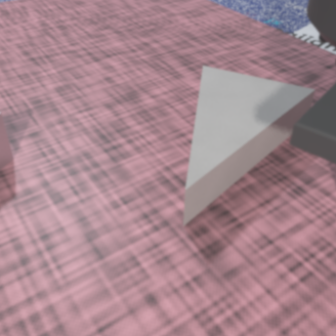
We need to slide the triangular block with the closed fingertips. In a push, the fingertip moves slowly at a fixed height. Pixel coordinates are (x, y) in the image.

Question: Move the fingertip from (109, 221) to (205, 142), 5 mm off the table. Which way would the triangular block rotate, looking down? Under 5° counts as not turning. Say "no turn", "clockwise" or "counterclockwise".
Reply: counterclockwise
